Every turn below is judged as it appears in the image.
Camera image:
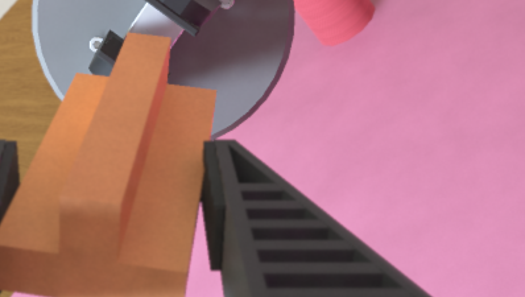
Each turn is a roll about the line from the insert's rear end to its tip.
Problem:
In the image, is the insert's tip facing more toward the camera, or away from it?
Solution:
Away

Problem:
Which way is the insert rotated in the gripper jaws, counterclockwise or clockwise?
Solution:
Clockwise
